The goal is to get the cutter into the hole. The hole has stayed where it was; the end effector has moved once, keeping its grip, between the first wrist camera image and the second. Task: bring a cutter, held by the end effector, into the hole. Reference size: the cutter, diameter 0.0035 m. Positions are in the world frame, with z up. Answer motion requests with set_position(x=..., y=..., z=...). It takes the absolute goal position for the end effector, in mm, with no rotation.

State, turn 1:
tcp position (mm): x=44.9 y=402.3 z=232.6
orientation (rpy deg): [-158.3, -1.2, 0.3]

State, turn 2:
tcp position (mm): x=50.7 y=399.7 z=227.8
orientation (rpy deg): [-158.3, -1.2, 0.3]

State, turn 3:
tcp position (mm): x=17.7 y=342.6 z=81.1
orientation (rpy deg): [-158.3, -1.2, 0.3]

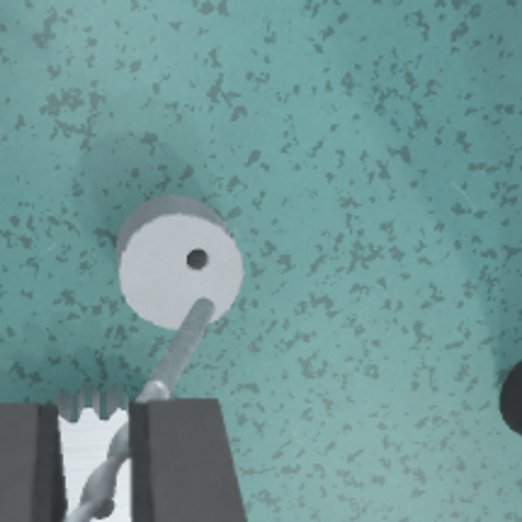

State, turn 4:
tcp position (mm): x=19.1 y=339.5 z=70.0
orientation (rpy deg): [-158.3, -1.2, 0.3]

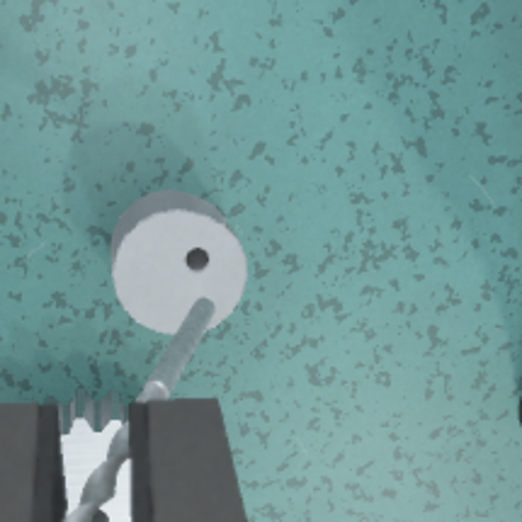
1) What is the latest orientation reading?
[-158.3, -1.2, 0.3]
